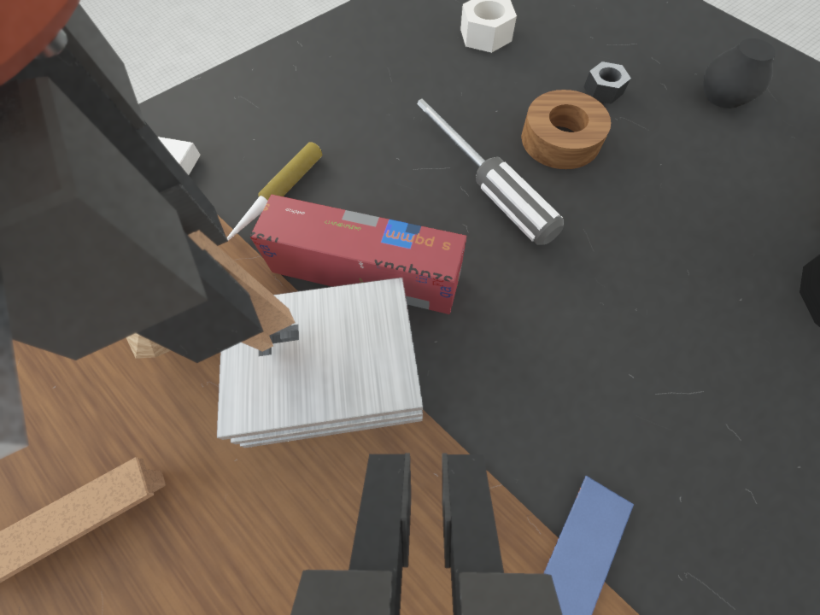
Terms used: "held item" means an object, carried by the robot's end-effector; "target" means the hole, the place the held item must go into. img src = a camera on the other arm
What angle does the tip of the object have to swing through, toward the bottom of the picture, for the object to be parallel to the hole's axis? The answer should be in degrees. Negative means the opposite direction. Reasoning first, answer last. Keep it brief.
Tip at (273,324)
20 mm back along its center line: (259,315)
If it were straight, that would be at (259,306)
The difference has a component of 8.6 px toward the bottom of the picture
At about 2.15 px/mm, that's 8.6 / 2.15 = 4.0 mm
Its top leans asin(4.0 / 20) = 12° that way, so its tip points toward the top of the picture
So: 12
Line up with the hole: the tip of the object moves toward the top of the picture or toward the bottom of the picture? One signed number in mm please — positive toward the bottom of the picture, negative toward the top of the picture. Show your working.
Tip at (273,324), hole at (278,334)
Gap along the axis ≈ 9.9 mm
Pushed straight in, it lands at (280,332)
Its miss has a component of 2.3 px toward the top of the picture
Scale that way ≈ 1.91 px/mm
Offset = 2.3 / 1.91 = 1.2 mm
So: 1.2
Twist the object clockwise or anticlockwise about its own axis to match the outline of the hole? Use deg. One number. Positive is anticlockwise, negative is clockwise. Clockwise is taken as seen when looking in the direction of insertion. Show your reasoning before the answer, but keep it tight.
Across its tip, its midline runs from (256,333) to (291,316)
Matched to the hole, that would run from (255,327) to (292,322)
So it's rolled about 19° anticlockwise
So: -19
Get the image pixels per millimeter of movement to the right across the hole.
2.0
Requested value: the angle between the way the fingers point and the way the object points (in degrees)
8
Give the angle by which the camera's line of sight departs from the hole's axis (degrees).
28
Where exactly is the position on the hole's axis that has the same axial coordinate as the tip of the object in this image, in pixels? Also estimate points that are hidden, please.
(272,327)
